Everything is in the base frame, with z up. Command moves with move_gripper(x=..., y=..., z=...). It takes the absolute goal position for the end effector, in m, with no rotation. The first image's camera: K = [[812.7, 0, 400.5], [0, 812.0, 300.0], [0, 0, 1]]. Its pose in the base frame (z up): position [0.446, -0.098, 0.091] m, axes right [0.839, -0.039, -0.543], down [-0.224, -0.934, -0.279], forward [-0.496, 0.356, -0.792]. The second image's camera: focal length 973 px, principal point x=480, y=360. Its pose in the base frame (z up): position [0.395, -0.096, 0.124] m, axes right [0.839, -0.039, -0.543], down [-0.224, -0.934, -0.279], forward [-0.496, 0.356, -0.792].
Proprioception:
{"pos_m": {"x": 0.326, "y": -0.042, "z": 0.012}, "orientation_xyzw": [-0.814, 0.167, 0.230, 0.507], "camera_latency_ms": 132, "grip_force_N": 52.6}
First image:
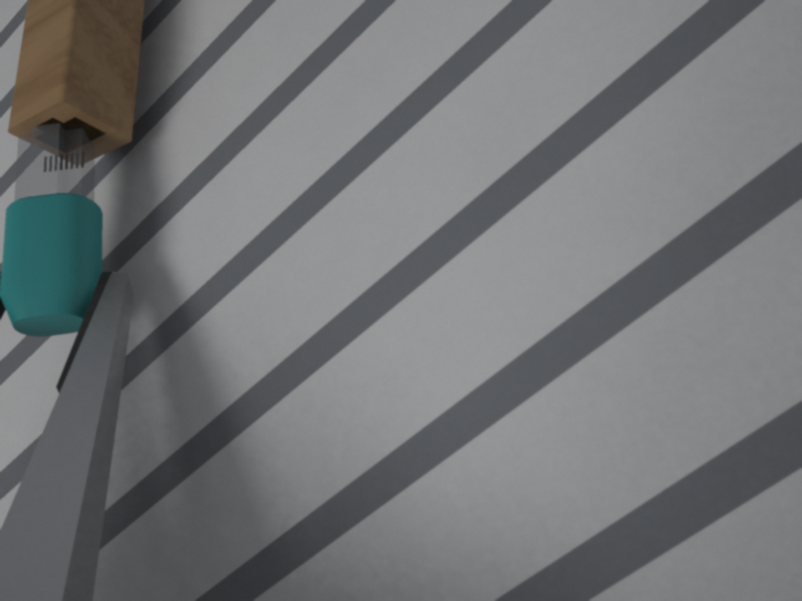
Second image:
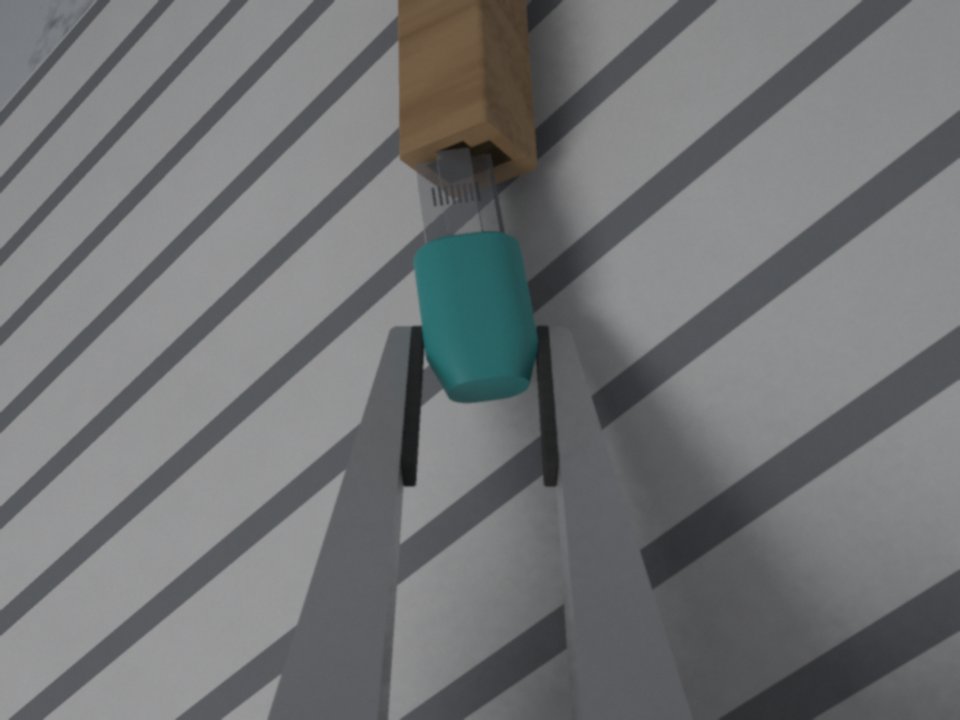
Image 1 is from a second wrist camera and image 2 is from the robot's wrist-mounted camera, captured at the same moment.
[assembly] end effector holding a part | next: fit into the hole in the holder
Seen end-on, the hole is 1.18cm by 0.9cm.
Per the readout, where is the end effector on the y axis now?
-0.042
